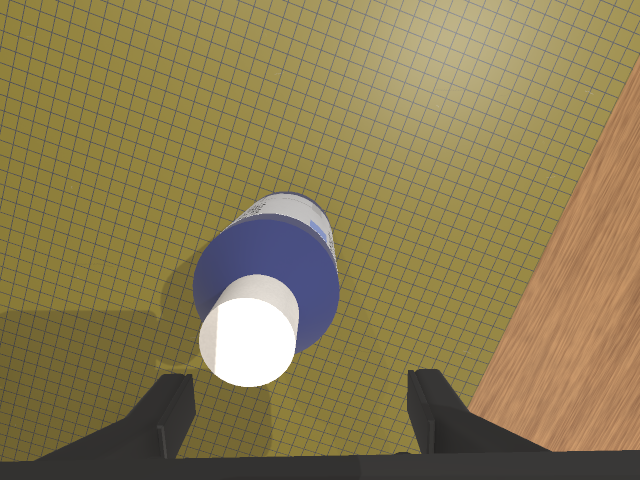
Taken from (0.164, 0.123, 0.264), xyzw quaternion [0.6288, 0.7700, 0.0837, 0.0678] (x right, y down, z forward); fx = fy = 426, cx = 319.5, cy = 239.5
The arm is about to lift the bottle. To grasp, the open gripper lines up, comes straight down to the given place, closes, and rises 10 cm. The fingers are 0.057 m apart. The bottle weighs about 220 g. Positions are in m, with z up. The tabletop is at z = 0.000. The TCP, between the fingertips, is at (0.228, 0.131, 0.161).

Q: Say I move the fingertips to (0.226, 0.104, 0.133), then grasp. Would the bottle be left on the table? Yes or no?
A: No

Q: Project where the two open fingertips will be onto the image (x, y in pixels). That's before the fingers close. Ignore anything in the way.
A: (136, 325) and (309, 322)

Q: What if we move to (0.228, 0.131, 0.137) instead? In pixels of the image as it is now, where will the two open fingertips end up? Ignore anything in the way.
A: (216, 351) and (392, 347)

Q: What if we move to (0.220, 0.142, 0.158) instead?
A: (242, 367) and (451, 363)

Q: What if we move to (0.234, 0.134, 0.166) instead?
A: (195, 426) and (414, 422)

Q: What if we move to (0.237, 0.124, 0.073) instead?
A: (229, 302) and (349, 300)

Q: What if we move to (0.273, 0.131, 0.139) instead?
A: (195, 472) and (361, 469)

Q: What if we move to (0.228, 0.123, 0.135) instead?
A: (192, 344) and (367, 340)

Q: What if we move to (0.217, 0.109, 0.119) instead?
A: (169, 288) and (329, 285)

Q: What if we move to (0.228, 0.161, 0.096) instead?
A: (307, 317) and (443, 315)
